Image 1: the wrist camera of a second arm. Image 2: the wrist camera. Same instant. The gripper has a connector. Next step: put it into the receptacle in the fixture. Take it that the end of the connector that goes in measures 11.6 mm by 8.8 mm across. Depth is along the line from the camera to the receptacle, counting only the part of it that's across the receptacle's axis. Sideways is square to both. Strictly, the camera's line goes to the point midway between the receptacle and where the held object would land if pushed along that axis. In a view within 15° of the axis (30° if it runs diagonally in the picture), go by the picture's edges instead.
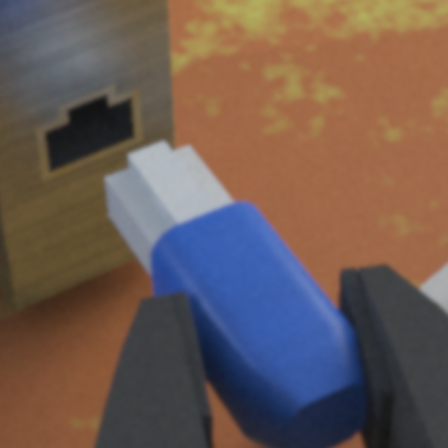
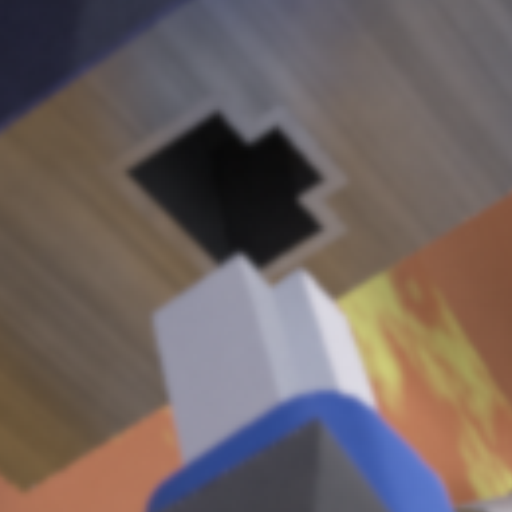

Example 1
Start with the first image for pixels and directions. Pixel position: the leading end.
[148, 179]
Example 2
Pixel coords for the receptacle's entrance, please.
[90, 134]
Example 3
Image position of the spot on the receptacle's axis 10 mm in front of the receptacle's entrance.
[127, 184]
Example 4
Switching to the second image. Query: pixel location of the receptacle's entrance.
[227, 200]
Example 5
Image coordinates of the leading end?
[250, 338]
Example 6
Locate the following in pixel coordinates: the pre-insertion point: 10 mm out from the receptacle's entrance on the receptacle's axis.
[249, 302]
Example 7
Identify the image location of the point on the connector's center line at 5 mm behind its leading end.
[264, 389]
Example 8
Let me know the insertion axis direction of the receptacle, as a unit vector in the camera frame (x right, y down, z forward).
[-0.17, -0.70, 0.70]
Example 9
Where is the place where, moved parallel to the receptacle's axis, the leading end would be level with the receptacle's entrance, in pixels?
[231, 250]
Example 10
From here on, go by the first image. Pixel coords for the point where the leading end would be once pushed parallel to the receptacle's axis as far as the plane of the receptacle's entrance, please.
[115, 136]
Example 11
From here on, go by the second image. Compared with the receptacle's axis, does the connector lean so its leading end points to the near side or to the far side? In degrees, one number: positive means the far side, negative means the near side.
3
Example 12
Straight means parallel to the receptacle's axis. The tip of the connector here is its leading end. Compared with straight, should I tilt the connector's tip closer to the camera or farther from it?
Closer to the camera.
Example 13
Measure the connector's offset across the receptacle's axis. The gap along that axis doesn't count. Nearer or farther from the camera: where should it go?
nearer
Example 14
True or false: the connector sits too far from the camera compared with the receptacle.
True
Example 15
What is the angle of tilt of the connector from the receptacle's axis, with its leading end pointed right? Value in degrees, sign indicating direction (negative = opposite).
-2
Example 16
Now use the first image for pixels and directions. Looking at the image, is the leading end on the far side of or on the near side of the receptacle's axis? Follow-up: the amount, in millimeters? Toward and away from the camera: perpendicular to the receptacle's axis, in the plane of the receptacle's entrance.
3.3 mm to the far side
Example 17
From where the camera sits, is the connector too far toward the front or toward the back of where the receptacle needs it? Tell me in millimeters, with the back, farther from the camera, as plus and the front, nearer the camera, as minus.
+3.3 mm
